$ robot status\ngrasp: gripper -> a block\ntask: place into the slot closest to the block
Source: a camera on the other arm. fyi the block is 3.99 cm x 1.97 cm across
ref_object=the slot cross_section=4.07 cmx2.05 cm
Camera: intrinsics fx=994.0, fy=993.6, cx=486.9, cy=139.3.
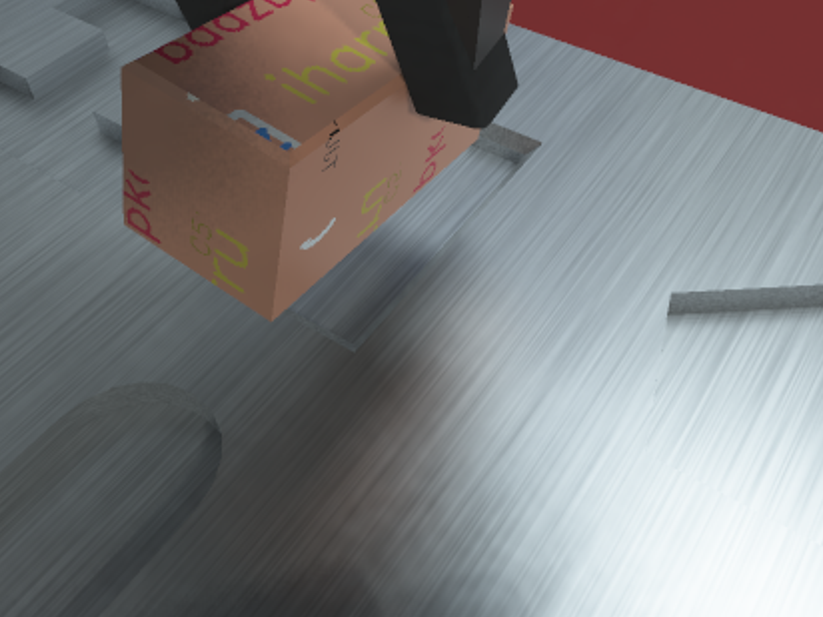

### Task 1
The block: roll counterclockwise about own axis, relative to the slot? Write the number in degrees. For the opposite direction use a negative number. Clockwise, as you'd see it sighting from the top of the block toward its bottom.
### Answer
+2
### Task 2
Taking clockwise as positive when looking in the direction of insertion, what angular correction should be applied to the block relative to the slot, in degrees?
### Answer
2°
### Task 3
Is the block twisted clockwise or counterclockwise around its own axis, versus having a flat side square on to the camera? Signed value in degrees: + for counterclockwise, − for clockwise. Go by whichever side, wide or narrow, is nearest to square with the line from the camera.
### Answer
-33
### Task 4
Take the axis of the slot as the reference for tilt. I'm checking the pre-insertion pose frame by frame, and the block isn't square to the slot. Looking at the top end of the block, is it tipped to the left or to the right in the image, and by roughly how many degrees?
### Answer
To the right, about 13°
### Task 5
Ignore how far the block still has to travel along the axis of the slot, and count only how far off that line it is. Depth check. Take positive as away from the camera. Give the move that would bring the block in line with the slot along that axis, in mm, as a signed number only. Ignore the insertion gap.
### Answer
+12.8
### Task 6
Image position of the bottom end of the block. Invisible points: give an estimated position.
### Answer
x=318, y=182
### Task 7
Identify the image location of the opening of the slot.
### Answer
x=386, y=202
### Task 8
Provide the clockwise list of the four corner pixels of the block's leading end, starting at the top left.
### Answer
x=135, y=229, x=354, y=80, x=468, y=143, x=269, y=318
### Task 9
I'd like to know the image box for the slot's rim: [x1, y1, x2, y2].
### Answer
[228, 99, 525, 335]
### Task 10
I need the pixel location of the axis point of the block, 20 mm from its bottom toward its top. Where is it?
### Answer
x=338, y=40
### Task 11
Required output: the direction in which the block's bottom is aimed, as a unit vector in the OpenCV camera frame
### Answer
[-0.21, 0.76, 0.61]
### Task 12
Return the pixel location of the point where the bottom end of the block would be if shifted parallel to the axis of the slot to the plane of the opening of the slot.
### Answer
x=336, y=281
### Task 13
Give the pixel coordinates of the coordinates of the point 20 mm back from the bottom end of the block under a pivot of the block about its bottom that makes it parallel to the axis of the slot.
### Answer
x=293, y=41
